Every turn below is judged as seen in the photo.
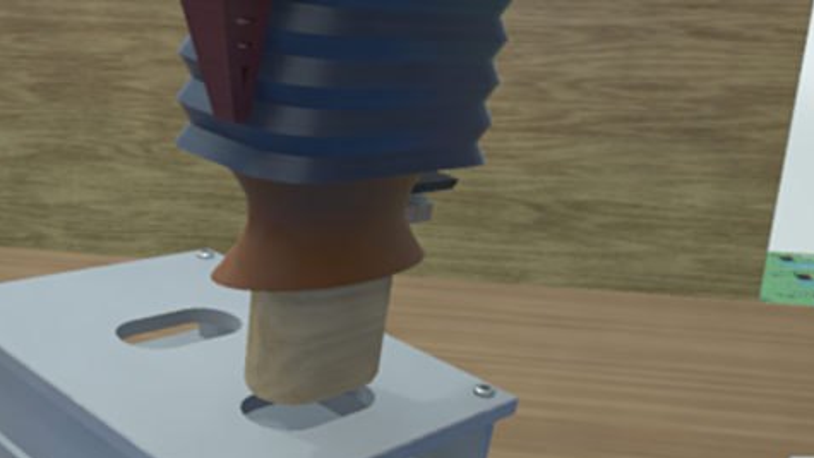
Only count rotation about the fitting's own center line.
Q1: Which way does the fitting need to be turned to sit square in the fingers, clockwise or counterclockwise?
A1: Counterclockwise
